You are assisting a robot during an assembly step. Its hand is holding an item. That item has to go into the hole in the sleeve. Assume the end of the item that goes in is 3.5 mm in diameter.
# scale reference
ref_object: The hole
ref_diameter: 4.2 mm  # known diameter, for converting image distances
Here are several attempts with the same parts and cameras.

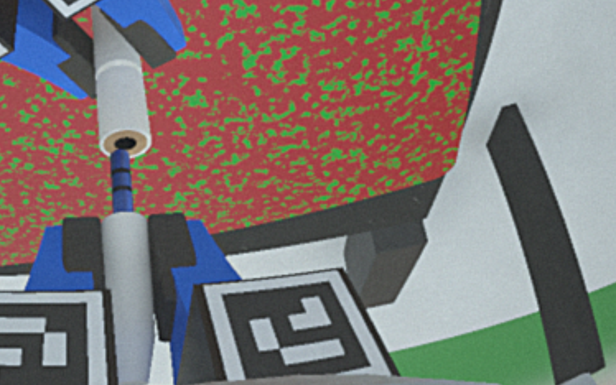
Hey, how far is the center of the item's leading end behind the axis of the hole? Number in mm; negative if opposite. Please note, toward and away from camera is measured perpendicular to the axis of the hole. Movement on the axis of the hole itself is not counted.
-0.4

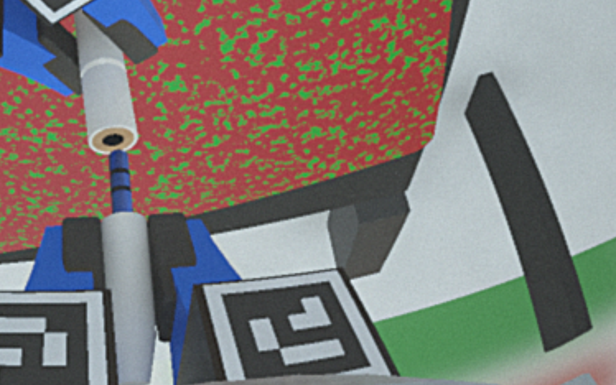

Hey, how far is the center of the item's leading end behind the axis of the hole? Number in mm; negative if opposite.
-3.1

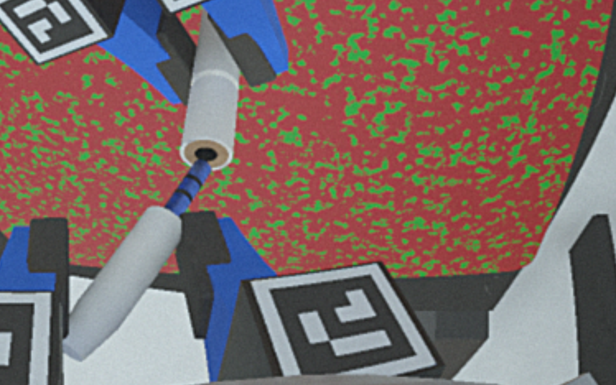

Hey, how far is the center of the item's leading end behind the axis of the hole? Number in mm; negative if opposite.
2.4

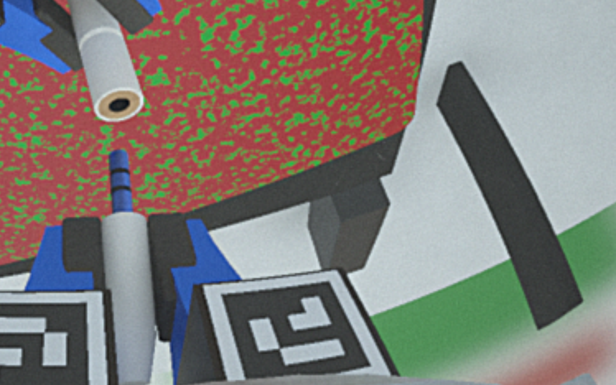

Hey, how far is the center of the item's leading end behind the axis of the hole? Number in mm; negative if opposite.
1.5

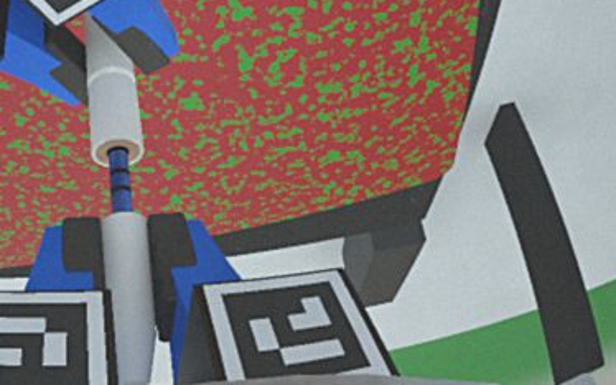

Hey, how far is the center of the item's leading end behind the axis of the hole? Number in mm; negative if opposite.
0.0

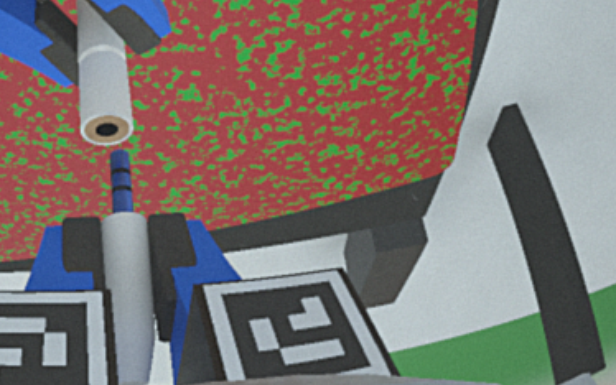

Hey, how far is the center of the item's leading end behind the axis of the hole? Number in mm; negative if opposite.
3.0

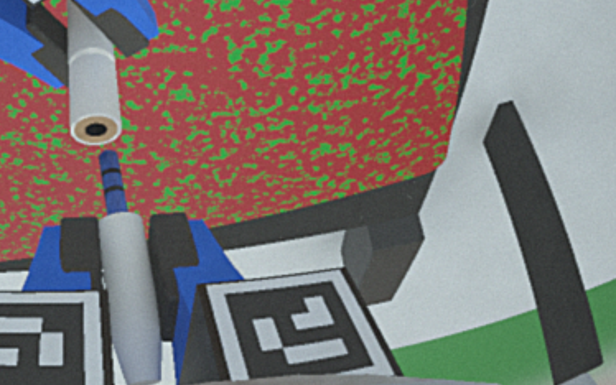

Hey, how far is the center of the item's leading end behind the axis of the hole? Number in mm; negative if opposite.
0.3

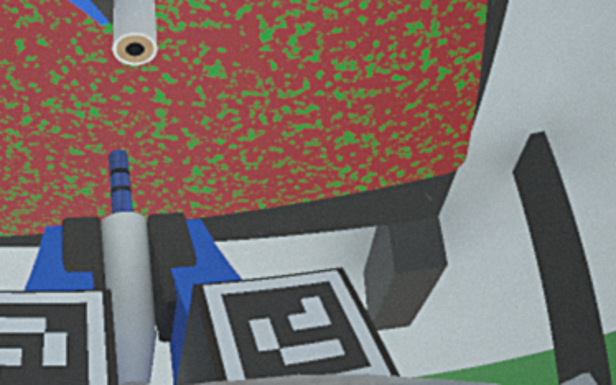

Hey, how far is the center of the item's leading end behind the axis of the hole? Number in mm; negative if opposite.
-0.9
